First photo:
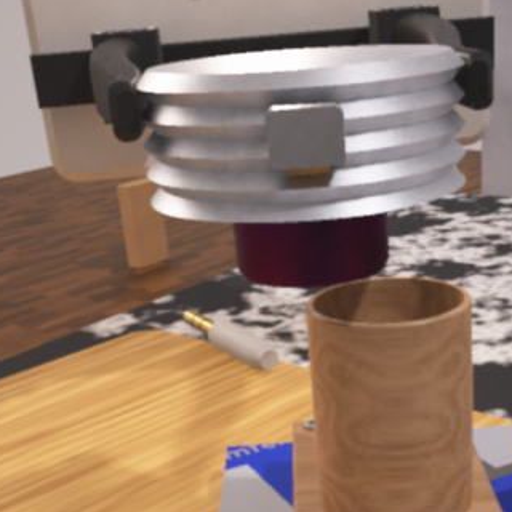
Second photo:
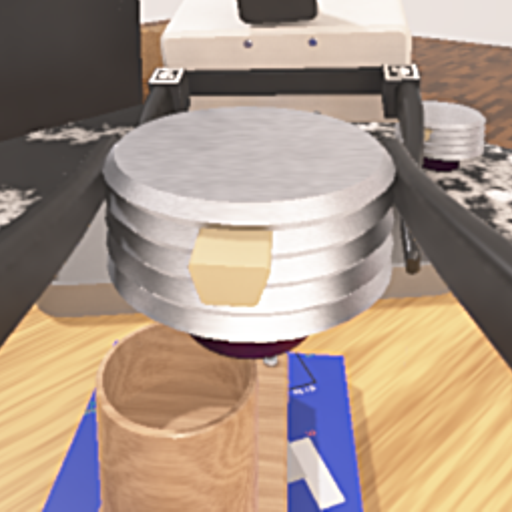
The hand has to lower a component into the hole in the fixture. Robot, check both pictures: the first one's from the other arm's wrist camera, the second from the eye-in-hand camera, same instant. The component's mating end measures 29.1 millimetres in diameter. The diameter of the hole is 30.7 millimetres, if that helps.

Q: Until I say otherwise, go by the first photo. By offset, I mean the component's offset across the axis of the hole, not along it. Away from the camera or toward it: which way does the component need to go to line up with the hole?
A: away
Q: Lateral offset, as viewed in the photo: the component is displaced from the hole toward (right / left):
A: Left
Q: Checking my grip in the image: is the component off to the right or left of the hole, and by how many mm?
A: Left, 14.2 mm
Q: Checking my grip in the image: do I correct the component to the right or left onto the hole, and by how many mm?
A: Right, 14.2 mm
